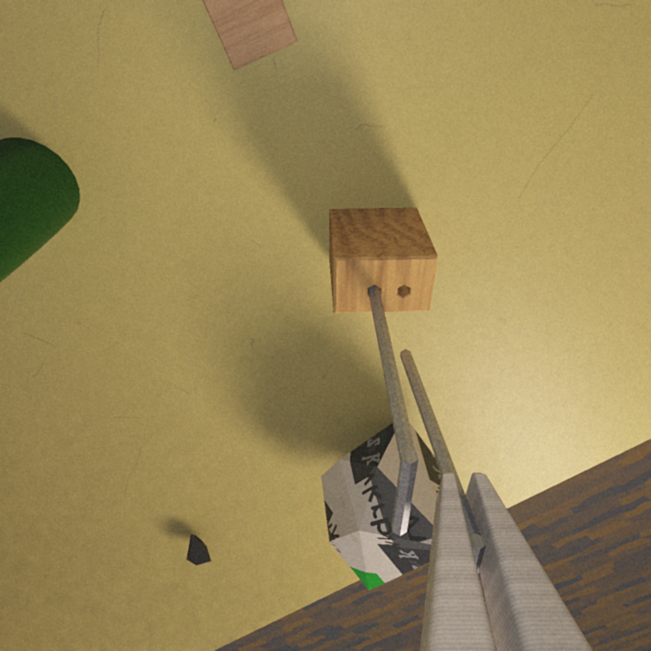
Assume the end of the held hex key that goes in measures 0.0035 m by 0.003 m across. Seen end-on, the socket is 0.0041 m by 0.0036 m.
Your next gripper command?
Swing the held hex key's tail end 4° left and 3° to the far side, pivoting on its leading end. Move the held hex key 4.3 mm right and 18.3 mm to the near side. Then push it straight in.
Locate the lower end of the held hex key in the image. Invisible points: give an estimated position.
[405, 353]
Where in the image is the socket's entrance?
[403, 291]
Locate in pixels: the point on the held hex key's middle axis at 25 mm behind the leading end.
[425, 409]
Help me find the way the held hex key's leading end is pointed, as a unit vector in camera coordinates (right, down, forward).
[-0.09, -0.55, 0.83]
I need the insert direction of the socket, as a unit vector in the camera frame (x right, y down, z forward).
[-0.04, -0.60, 0.80]
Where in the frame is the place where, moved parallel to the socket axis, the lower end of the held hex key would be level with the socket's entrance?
[402, 342]
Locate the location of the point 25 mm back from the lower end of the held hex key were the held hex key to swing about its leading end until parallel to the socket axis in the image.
[420, 413]
